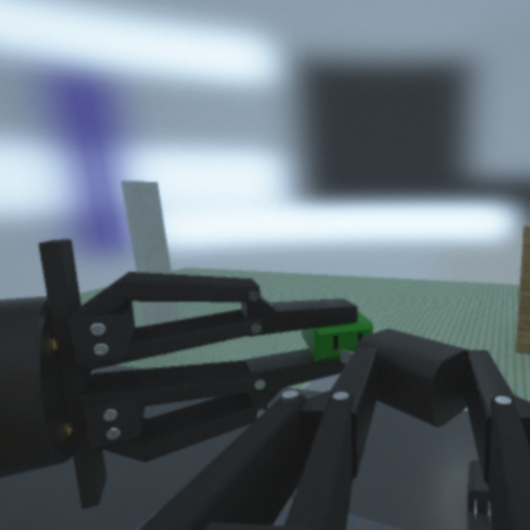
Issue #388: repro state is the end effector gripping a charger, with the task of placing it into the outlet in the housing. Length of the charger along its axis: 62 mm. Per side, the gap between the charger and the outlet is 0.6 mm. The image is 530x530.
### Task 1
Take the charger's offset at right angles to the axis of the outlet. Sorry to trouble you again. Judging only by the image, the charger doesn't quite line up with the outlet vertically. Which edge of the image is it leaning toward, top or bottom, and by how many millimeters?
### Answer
Bottom, 4.6 mm
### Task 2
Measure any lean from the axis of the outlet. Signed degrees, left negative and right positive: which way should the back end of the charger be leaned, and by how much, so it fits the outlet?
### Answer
-26°
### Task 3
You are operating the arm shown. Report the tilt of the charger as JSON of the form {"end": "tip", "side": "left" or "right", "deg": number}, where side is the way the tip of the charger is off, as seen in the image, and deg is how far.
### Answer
{"end": "tip", "side": "left", "deg": 26}
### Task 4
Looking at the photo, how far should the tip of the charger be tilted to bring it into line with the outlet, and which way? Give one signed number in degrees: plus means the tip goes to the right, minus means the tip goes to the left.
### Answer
26°
